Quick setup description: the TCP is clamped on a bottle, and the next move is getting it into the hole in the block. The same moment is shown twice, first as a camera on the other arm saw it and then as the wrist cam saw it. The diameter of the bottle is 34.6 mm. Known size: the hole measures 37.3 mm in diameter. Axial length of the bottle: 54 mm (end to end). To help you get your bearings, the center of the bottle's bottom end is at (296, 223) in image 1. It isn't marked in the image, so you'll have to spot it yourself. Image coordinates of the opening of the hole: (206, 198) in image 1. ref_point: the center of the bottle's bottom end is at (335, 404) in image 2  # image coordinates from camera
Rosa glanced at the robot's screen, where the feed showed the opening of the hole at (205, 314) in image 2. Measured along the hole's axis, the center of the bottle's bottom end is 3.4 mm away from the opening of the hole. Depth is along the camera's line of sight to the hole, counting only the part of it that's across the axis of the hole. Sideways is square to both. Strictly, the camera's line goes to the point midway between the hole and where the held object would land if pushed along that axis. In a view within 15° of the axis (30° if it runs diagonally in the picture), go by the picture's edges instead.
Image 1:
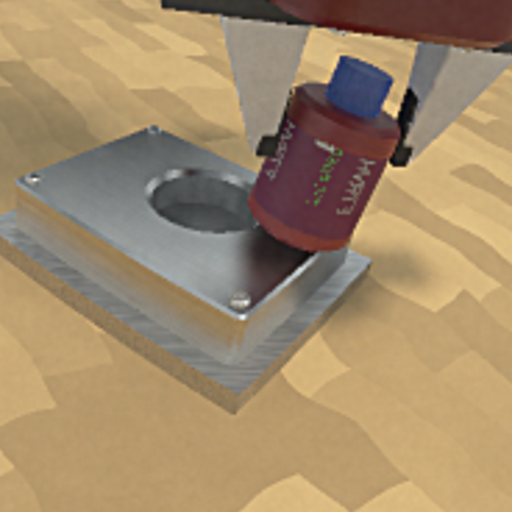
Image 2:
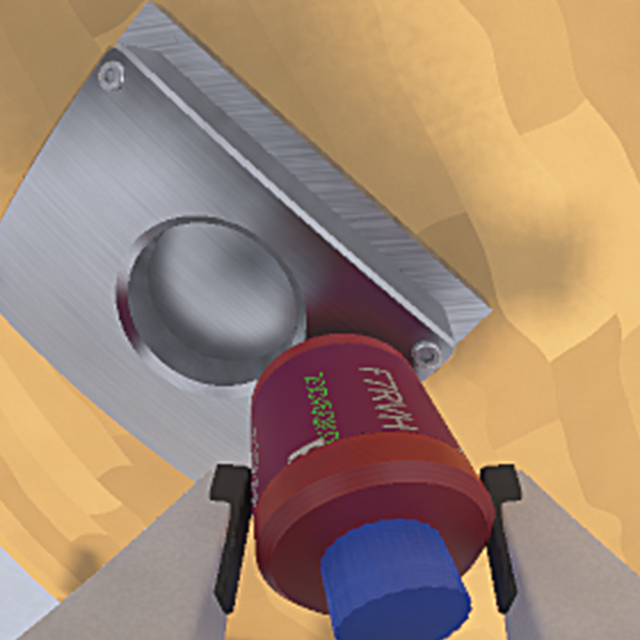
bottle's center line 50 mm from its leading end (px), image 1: (361, 81)
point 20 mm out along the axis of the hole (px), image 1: (215, 145)
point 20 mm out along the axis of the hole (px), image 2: (172, 362)
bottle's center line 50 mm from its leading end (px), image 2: (396, 600)
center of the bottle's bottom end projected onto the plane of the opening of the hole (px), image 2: (336, 395)
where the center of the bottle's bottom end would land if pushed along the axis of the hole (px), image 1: (294, 232)
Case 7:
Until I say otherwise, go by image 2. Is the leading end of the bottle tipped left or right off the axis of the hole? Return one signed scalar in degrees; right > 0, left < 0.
-11
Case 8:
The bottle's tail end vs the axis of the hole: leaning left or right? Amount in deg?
right, 11 degrees
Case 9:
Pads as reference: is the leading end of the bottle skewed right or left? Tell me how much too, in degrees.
left, 12 degrees
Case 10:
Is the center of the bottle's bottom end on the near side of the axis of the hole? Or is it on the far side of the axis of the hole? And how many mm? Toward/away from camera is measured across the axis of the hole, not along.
far side, 7.7 mm
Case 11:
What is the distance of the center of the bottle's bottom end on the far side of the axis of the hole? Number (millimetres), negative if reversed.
7.7
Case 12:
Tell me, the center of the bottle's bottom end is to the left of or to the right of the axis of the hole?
right
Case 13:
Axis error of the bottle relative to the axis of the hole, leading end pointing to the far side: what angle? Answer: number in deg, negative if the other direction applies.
5
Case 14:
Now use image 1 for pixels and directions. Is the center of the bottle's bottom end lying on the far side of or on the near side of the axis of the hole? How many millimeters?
near side, 10.7 mm
